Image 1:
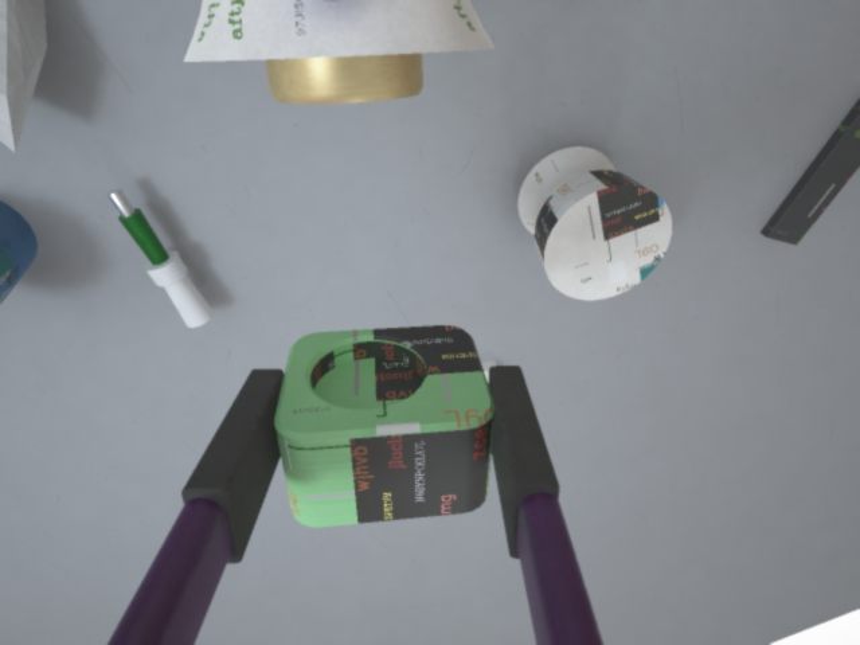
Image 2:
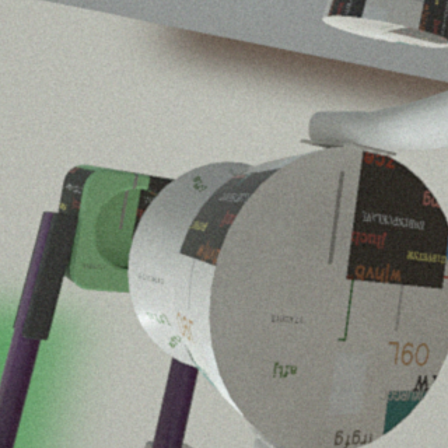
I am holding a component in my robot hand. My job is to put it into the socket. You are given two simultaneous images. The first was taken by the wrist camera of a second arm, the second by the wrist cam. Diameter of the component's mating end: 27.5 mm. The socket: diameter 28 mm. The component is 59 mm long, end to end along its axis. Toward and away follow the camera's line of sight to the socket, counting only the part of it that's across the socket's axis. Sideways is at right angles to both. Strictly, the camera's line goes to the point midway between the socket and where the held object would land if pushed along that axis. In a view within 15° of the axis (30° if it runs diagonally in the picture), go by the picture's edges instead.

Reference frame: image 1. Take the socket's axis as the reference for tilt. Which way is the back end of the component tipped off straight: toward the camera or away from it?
The back end is tipped away from the camera.

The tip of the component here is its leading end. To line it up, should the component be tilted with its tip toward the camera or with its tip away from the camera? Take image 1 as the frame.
Tilt it 3° with its tip away from the camera.

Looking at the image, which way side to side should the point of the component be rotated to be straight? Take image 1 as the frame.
Left
